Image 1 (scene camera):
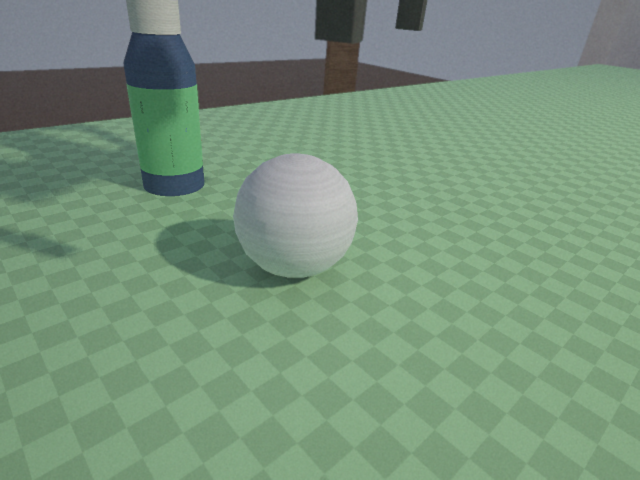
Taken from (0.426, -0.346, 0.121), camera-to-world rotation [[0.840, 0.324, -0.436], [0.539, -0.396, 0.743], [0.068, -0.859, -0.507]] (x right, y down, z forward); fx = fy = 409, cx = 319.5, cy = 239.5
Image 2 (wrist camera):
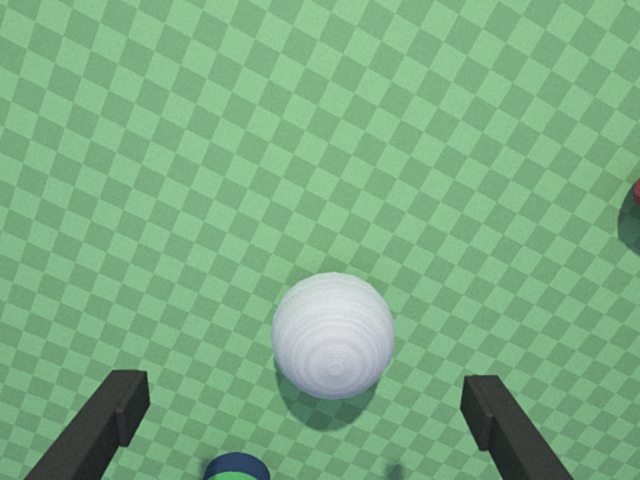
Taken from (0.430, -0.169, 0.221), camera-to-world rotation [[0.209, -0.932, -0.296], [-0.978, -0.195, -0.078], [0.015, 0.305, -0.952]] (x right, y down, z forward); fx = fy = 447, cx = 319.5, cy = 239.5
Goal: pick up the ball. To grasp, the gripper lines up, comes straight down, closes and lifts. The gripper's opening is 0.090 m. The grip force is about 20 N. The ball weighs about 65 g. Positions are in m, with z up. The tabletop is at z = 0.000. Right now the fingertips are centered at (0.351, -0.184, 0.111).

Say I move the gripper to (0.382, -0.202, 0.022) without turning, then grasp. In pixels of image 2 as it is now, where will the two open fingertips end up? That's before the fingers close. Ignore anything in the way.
(263, 218) and (459, 223)

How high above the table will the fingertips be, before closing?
0.022 m

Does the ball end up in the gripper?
No.

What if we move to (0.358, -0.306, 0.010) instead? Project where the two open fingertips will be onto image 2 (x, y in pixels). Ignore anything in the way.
(456, 294) and (626, 298)

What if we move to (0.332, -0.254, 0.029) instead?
(350, 340) and (533, 343)

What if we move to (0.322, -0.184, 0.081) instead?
(170, 403) and (412, 406)
